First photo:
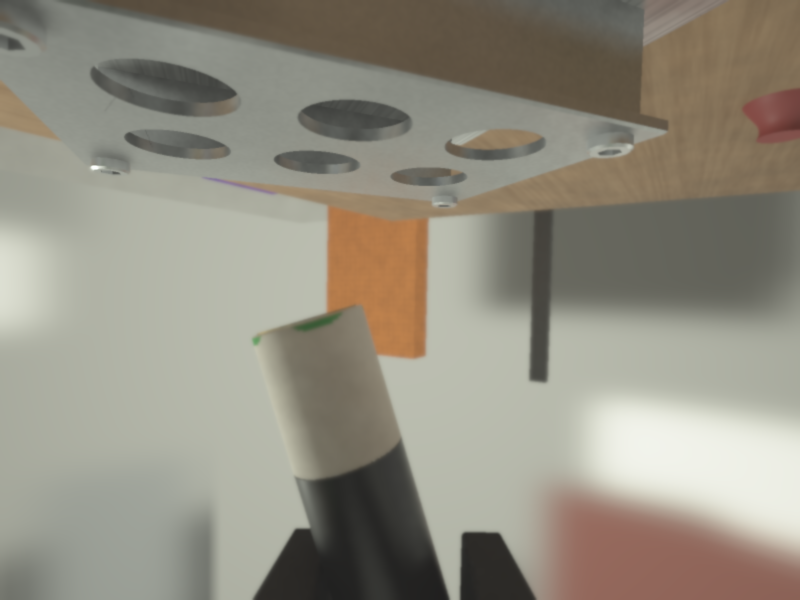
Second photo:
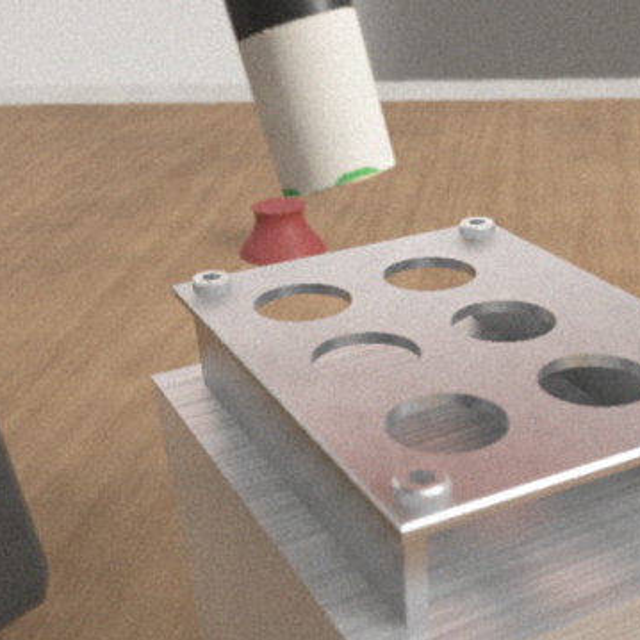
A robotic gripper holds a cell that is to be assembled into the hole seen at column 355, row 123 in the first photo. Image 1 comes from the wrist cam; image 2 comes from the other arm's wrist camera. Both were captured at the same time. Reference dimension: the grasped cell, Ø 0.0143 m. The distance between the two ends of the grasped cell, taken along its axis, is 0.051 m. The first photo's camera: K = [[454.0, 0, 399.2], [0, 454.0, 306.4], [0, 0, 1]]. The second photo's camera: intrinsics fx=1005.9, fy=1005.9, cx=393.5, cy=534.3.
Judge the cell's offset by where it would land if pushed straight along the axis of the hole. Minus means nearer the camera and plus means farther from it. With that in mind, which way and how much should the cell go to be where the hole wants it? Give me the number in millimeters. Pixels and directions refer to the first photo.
+7.8 mm
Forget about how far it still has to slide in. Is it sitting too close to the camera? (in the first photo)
Yes
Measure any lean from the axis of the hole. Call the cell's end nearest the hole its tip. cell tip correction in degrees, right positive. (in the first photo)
17
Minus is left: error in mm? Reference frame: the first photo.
-6.1 mm
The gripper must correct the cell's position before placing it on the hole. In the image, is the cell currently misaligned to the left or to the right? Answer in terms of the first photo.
To the left
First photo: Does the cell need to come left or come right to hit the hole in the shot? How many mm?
Right, 6.1 mm
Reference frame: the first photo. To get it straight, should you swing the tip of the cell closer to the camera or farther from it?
closer
